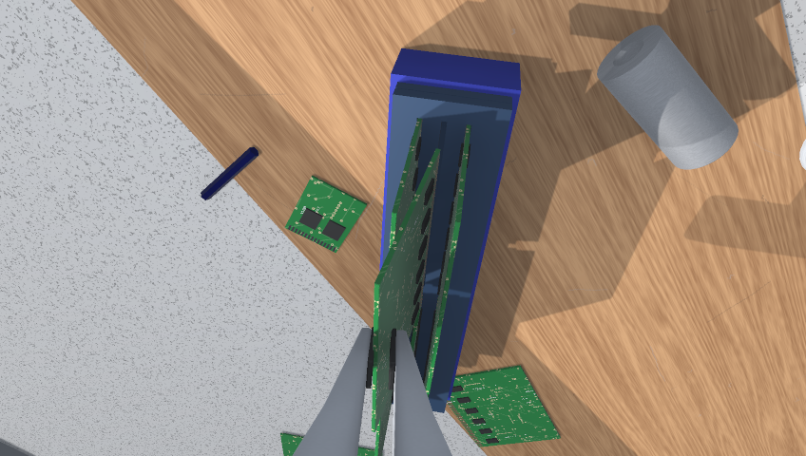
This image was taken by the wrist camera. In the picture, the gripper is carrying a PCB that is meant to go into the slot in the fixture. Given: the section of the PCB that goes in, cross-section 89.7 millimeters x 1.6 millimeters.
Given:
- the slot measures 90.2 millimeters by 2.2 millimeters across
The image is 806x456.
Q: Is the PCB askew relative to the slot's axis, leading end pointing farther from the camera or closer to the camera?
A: Closer

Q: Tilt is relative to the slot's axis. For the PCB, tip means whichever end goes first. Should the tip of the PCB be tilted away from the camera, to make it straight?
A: Yes

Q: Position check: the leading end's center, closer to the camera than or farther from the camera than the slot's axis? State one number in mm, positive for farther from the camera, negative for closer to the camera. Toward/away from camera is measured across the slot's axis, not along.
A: 0.1

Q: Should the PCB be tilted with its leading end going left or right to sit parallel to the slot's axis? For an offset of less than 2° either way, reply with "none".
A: Left

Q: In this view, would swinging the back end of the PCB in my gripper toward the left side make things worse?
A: Yes
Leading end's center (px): [427, 237]
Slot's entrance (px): [431, 214]
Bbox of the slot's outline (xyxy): [420, 125, 446, 284]
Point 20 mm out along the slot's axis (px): [426, 244]
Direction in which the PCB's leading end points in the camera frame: [0.30, -0.66, 0.69]
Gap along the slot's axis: 15.6 mm
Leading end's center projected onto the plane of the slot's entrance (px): [431, 214]
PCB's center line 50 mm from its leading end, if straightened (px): [410, 332]
